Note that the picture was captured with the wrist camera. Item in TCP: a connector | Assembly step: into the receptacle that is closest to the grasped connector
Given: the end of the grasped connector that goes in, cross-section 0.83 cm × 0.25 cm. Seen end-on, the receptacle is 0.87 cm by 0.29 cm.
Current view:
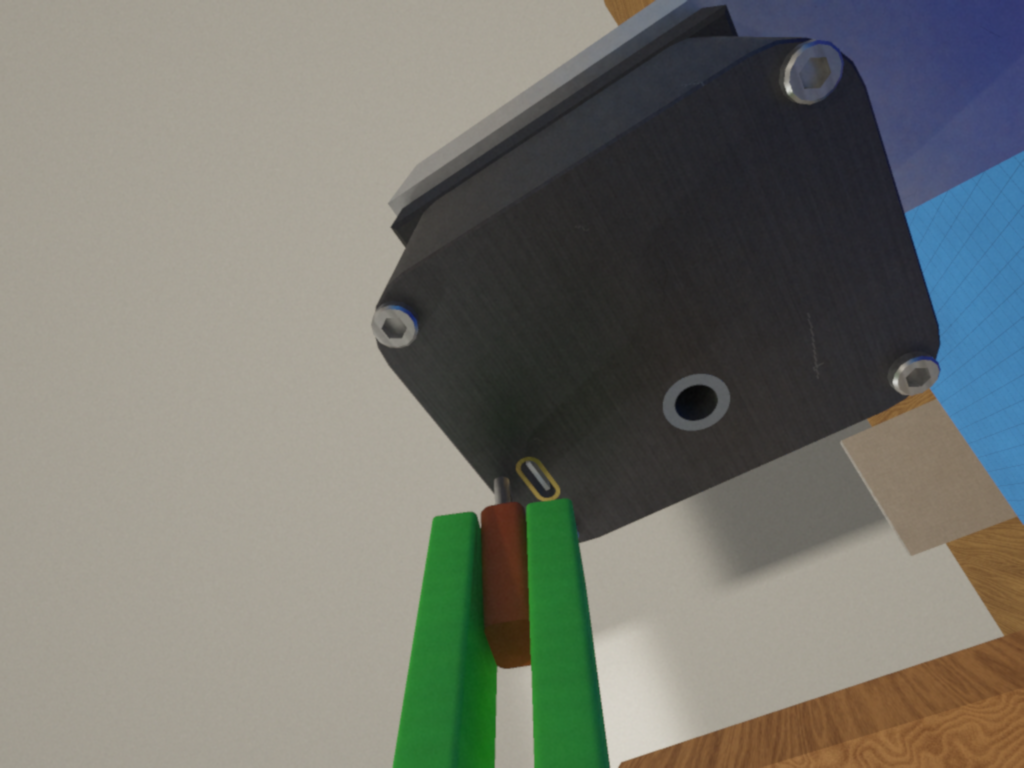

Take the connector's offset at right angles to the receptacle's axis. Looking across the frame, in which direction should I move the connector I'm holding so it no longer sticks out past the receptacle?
To the right.
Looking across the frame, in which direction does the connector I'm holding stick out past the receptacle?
To the left.
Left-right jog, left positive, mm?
-5.6 mm
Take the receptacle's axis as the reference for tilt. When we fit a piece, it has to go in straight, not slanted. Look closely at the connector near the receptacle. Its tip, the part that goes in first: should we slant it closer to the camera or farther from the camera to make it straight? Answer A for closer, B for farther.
B
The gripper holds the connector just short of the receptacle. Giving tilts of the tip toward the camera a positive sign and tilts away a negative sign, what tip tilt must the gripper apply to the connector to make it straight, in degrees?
-7°
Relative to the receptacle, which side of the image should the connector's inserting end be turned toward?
Right
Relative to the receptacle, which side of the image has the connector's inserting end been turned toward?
Left
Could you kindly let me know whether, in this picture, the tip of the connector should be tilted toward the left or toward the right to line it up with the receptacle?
The tip should be tilted toward the right.
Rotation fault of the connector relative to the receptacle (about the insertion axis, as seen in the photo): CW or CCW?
CW
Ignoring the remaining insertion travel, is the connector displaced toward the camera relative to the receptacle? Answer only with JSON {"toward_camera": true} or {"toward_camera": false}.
{"toward_camera": false}
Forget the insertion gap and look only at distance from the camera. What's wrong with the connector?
Too far from the camera.
